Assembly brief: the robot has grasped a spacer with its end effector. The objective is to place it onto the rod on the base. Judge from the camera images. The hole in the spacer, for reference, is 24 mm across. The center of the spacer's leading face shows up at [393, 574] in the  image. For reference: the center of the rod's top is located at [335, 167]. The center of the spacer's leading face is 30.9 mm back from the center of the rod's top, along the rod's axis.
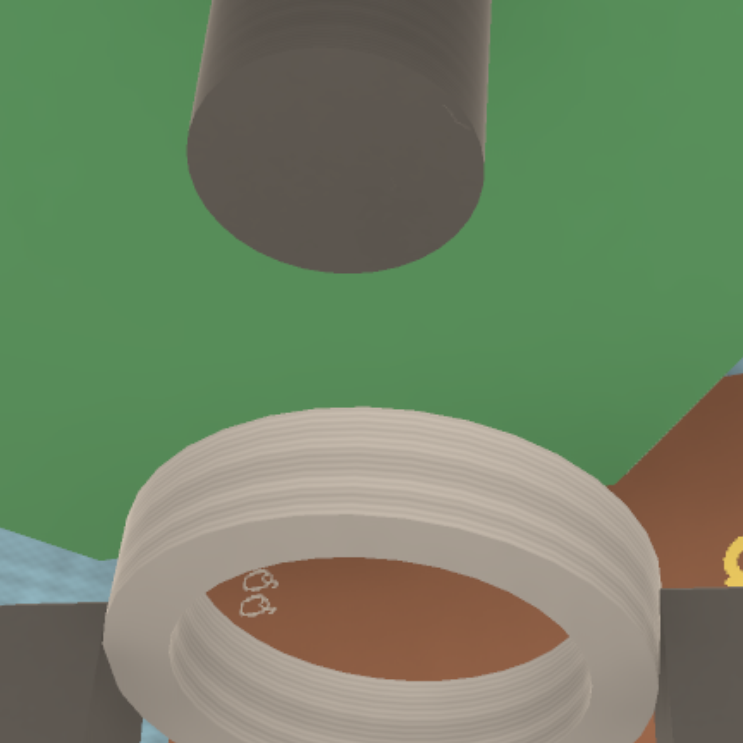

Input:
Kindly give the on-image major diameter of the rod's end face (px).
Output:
298 px

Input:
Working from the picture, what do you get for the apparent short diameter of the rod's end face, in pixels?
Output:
223 px

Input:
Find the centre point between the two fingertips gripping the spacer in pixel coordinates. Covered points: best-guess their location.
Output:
[391, 642]

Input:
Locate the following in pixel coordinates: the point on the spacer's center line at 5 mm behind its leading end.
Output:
[384, 645]

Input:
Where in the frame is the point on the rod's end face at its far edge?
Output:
[328, 272]

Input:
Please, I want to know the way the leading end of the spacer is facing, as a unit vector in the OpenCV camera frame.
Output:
[0.07, -0.82, 0.57]

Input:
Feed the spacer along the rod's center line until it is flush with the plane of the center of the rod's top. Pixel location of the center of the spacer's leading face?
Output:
[419, 209]

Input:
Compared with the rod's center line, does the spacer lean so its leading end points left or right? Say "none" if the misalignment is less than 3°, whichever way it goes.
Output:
none

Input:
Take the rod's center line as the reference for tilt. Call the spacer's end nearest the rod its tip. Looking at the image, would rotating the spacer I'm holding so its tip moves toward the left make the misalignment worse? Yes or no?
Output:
No

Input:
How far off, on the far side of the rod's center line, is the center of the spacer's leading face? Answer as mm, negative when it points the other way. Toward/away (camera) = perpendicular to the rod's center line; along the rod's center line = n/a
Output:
+3.0

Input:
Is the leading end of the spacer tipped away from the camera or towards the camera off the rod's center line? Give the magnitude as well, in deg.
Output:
towards, 2°

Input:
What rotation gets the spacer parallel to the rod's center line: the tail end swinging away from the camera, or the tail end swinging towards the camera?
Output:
towards

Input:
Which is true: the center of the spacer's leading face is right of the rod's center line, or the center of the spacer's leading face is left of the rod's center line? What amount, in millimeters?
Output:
right, 5.8 mm
